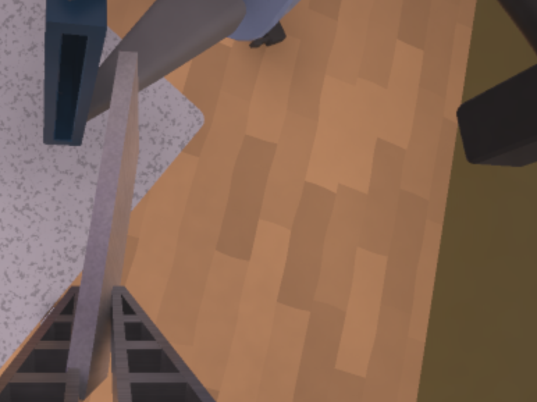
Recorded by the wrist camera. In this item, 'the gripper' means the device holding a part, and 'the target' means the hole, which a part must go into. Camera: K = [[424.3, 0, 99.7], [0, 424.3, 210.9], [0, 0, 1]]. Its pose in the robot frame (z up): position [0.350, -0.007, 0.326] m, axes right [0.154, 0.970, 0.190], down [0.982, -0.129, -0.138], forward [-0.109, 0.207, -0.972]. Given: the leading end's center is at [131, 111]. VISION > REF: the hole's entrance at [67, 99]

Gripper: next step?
Tilt the part's back end 9° right, pivoting on its leading end. Twist it 13° clockwise, as seen from its back end. Shift the part 1.9 cm left and 0.3 cm to the near side. Then push it straight in.
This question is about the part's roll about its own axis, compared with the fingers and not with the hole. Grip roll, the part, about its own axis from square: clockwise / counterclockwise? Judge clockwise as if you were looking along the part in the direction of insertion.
Counterclockwise
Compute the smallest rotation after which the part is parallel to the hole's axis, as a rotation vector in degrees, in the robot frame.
[-1, -1, 9]
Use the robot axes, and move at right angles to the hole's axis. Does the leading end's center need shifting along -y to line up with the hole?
Yes
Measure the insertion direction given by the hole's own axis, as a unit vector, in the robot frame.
[-0.98, 0.18, -0.13]
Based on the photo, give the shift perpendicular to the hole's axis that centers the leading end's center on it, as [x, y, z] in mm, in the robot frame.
[-3.3, -18.7, -0.6]
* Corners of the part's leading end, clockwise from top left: [119, 50], [137, 51], [139, 151], [126, 150]
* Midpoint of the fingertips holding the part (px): [97, 310]
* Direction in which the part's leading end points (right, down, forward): [0.15, -0.95, 0.28]
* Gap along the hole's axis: 0.2 cm
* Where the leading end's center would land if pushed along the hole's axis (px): [131, 105]
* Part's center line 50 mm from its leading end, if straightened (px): [135, 280]
